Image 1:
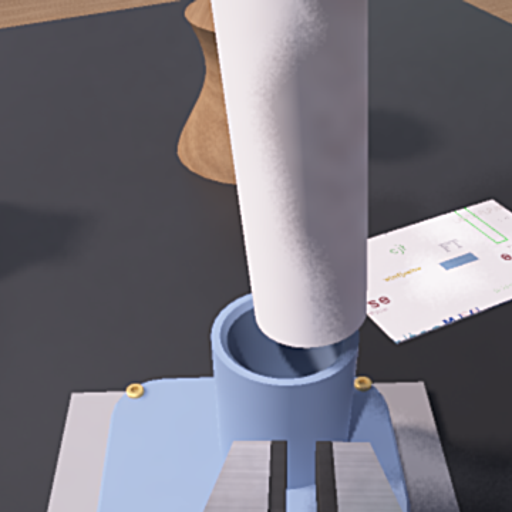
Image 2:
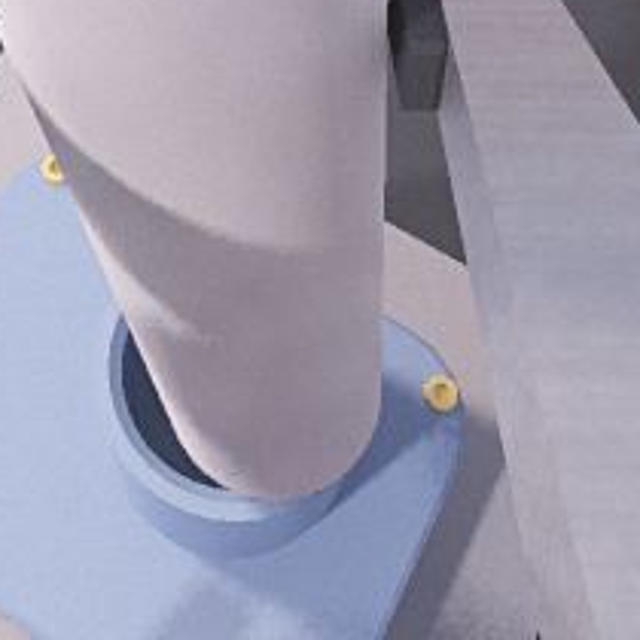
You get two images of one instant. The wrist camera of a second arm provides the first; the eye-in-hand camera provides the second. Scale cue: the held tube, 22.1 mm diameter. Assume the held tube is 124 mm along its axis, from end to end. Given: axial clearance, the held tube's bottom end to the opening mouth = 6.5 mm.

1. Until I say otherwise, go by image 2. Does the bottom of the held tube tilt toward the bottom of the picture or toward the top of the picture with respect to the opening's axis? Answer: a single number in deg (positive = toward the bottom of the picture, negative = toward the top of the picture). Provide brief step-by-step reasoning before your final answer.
Bottom at [272, 383]
50 mm back along its center line: [238, 216]
If it were straight, that would be at [297, 241]
The difference has a component of 26.6 px toward the top of the picture
At about 13.12 px/mm, that's 26.6 / 13.12 = 2.0 mm
Its rear end leans asin(2.0 / 50) = 2° that way, so its bottom points toward the bottom of the picture
=> 2

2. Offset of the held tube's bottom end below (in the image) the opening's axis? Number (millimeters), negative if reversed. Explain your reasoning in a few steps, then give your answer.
Bottom at [272, 383], opening at [232, 366]
Gap along the axis ≈ 6.5 mm
Pushed straight in, it lands at [270, 396]
Its miss has a component of 30.4 px toward the bottom of the picture
Scale that way ≈ 9.86 px/mm
Offset = 30.4 / 9.86 = 3.1 mm
=> 3.1

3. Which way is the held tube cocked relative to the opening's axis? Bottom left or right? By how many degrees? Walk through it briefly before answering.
Bottom at [272, 383]
50 mm back along its center line: [238, 216]
If it were straight, that would be at [297, 241]
The difference has a component of 57.2 px left
At about 13.15 px/mm, that's 57.2 / 13.15 = 4.3 mm
Its rear end leans asin(4.3 / 50) = 5° that way, so its bottom points right
=> 5° right
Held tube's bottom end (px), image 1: [311, 309]
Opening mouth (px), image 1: [285, 333]
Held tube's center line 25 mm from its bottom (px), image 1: [303, 198]
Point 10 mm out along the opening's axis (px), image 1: [286, 294]
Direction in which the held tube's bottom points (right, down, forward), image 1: [0.09, 0.70, 0.71]
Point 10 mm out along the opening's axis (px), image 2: [233, 344]
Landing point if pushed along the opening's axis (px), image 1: [309, 334]

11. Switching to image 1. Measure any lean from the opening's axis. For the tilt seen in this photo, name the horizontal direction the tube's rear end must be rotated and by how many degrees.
Right, 5°

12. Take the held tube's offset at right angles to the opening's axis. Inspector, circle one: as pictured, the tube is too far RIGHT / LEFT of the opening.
Right

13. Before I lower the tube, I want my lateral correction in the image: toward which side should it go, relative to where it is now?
The left.
